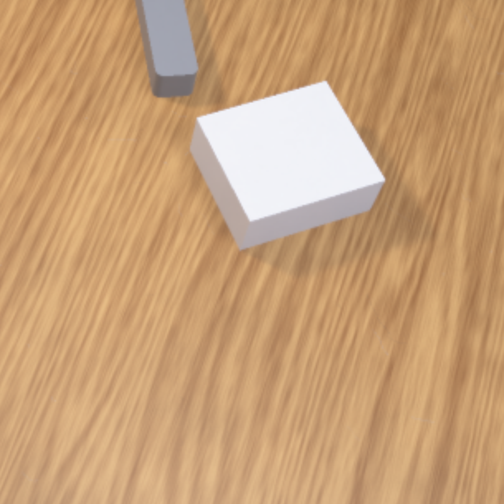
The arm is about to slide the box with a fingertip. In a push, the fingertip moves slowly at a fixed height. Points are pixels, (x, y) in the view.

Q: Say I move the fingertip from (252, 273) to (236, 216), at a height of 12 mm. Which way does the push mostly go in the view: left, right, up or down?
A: up

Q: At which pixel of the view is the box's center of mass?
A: (283, 164)

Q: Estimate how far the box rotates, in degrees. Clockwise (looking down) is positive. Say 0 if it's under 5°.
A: 12
